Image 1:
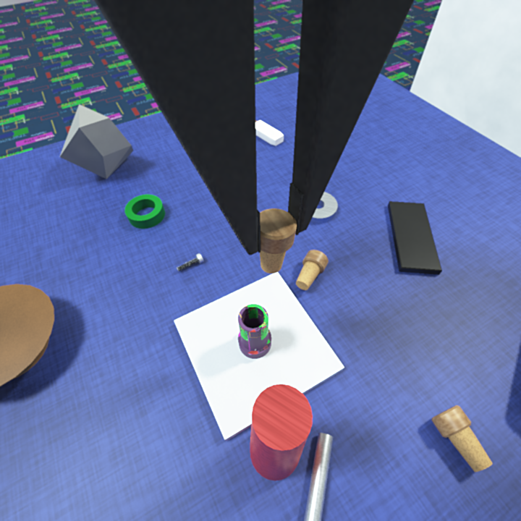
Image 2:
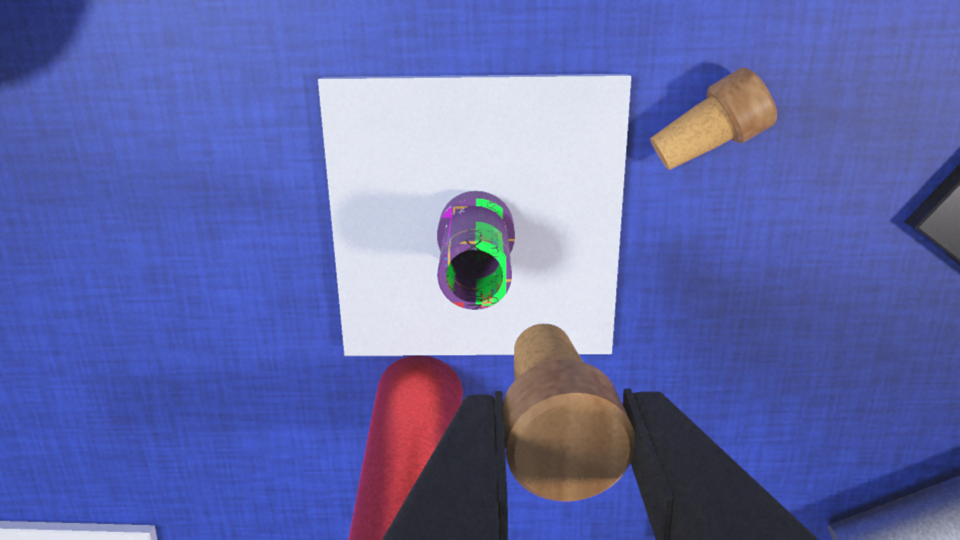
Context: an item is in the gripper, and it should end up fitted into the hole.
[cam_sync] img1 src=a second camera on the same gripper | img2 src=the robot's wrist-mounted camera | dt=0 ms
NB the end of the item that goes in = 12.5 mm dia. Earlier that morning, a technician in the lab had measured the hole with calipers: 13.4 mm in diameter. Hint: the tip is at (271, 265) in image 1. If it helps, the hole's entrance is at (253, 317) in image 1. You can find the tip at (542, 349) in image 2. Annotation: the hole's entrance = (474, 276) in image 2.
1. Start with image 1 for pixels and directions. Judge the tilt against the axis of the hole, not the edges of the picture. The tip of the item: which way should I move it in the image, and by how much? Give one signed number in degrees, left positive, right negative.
-3°

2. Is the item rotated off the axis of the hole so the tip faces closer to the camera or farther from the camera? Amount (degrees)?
closer, 1 degree

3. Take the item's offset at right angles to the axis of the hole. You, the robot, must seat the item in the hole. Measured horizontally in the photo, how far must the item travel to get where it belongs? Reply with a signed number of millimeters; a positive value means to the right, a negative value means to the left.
-10 mm

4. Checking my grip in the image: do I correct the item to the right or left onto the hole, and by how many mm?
Left, 10 mm

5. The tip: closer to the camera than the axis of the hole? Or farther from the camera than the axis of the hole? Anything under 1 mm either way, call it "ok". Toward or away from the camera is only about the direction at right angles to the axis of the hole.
farther

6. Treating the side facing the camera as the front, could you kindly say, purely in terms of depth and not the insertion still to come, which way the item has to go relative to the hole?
Toward the front
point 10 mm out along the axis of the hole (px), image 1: (252, 309)
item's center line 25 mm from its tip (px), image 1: (274, 229)
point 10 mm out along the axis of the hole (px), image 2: (474, 293)
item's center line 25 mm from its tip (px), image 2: (566, 433)
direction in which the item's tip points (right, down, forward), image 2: [-0.05, -0.36, 0.93]
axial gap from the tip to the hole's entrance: 40 mm
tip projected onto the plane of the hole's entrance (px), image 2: (528, 267)
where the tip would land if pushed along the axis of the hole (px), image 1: (270, 304)
